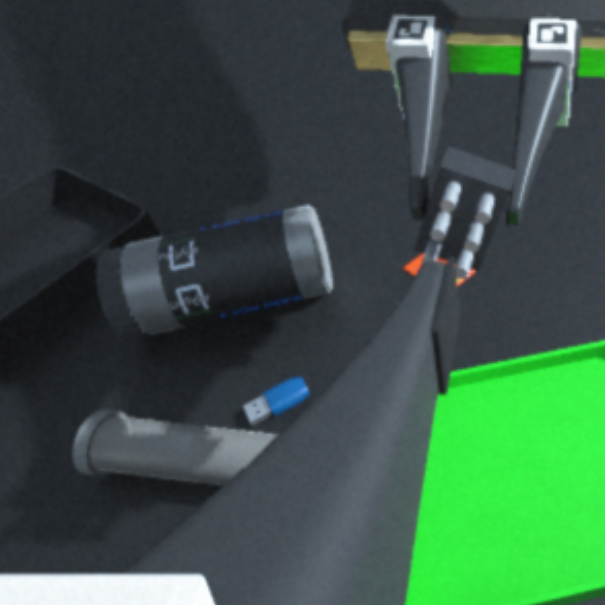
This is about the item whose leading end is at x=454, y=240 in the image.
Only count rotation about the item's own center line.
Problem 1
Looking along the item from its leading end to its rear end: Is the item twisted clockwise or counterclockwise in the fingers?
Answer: clockwise
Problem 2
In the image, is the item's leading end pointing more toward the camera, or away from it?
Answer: toward
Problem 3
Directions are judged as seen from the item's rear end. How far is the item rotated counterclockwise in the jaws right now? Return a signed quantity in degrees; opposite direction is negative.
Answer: 18
